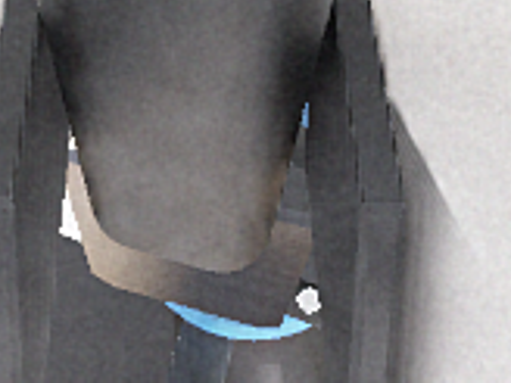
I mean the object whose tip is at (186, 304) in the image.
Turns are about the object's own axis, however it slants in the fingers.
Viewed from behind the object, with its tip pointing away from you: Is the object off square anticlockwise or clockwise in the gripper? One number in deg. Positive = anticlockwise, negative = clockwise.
-14.1
